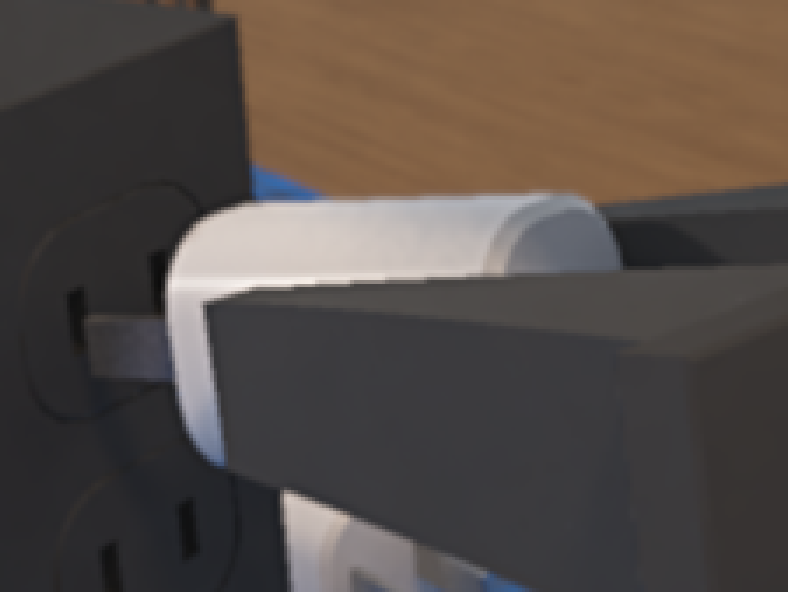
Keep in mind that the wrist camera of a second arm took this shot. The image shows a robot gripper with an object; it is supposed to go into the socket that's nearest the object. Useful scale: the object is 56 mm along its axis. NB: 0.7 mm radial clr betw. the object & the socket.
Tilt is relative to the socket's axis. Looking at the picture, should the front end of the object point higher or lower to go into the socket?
higher
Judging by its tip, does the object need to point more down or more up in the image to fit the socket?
up
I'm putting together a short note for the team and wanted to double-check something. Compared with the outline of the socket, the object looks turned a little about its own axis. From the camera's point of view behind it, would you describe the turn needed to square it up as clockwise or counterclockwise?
Counterclockwise
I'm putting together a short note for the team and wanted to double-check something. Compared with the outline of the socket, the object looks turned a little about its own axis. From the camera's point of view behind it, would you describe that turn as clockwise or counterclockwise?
Clockwise
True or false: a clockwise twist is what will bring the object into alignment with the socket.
False
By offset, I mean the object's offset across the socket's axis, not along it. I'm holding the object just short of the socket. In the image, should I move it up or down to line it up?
up
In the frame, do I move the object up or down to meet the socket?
up
